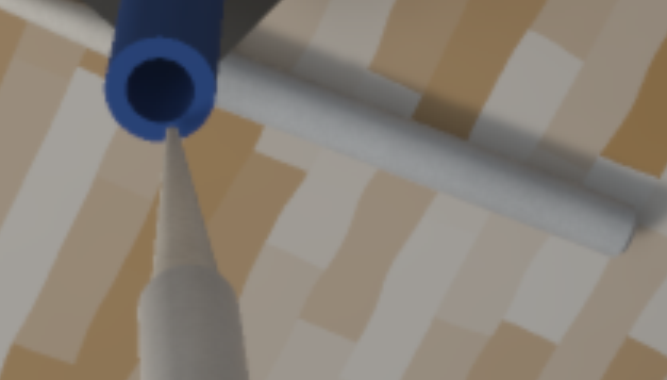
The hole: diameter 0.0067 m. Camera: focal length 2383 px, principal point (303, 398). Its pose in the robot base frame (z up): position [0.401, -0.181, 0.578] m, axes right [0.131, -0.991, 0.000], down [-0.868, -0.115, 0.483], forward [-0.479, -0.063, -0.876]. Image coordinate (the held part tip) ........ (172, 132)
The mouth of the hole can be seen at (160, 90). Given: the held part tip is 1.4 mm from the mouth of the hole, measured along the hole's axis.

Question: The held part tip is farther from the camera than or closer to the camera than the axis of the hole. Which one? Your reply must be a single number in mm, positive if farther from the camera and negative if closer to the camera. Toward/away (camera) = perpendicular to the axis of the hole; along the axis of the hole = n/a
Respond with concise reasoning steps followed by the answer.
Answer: Tip at (172, 132), hole at (160, 90)
Gap along the axis ≈ 1.4 mm
Pushed straight in, it lands at (172, 127)
Its miss has a component of 34.5 px farther from the camera
Scale that way ≈ 9.55 px/mm
Offset = 34.5 / 9.55 = 3.6 mm
Answer: 3.6
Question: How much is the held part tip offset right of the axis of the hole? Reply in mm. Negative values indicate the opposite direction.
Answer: 1.7
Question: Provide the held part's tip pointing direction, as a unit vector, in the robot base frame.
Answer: [-0.07, 0.07, -0.99]
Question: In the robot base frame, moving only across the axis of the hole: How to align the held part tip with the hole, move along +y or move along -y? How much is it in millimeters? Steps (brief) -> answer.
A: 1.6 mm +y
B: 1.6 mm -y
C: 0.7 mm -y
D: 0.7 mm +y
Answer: Move right ≈ -1.7 mm, along [-0.02, -1.00, 0.00]
Move farther from the camera ≈ -3.6 mm, along [-1.00, 0.02, 0.00]
y: -1.7 × -1.0 + -3.6 × 0.02 = 1.6 mm
Answer: A
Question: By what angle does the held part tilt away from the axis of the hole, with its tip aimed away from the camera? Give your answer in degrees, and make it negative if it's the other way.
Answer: 4
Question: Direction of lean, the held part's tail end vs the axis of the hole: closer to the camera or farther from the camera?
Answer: Closer
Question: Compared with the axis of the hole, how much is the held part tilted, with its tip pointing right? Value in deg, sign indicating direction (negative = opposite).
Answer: -4
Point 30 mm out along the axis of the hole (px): (141, 219)
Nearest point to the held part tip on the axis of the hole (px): (159, 95)
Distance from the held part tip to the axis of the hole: 4.0 mm
